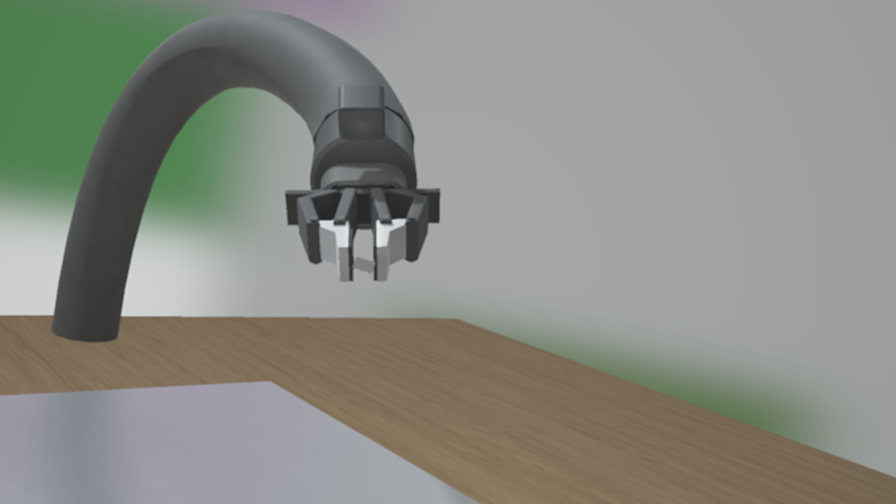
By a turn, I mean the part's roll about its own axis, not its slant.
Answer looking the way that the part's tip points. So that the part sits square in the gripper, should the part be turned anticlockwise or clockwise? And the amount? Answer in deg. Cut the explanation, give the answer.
clockwise, 19°
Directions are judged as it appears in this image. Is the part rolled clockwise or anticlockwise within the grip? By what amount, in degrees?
clockwise, 19°
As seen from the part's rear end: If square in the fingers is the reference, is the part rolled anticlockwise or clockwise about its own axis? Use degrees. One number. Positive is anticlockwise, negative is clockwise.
19
